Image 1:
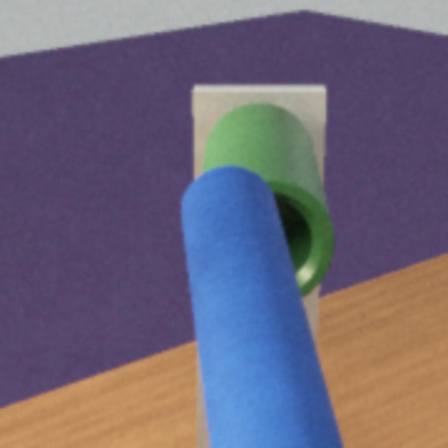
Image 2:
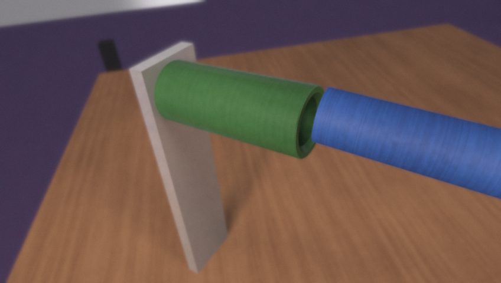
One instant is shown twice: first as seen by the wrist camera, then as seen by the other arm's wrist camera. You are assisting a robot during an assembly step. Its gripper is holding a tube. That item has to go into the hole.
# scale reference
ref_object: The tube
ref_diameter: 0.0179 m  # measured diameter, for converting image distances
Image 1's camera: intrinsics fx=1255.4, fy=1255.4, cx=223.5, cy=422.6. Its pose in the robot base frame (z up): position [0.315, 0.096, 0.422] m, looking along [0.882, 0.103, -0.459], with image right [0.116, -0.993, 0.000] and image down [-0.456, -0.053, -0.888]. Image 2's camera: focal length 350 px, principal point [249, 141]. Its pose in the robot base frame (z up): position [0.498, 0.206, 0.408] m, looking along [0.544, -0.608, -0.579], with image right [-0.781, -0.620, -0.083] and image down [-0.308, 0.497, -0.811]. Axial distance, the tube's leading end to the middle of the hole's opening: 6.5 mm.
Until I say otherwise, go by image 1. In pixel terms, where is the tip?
[228, 210]
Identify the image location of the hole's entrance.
[267, 245]
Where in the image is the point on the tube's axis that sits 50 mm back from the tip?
[254, 342]
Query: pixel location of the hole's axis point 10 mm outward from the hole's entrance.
[268, 263]
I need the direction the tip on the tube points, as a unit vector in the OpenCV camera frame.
[-0.08, -0.55, 0.83]
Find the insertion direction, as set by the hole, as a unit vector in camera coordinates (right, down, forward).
[0.00, -0.46, 0.89]
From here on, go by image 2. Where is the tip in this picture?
[321, 114]
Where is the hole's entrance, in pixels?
[311, 122]
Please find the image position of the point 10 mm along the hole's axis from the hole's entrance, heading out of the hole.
[339, 129]
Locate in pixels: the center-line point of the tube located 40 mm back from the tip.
[462, 153]
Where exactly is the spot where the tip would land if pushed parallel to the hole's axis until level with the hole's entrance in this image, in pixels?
[302, 110]
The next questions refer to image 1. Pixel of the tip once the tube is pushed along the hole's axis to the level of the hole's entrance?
[228, 200]
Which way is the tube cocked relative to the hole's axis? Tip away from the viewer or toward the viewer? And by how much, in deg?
toward, 6°
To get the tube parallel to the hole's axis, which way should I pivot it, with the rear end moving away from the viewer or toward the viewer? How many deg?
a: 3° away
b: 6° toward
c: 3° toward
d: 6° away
b
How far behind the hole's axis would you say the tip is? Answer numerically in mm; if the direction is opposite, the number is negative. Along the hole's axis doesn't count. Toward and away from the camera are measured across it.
-10
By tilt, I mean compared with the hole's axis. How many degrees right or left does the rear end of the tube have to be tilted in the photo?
4° left.
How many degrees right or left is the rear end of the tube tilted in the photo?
4° right.
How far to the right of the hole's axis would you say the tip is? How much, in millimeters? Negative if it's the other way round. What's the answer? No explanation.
-7
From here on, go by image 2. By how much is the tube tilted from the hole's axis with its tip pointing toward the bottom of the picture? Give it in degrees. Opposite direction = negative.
-3
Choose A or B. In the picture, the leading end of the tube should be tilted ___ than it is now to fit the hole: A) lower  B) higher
A
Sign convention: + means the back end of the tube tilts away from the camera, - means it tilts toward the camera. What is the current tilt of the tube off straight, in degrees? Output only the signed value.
+7
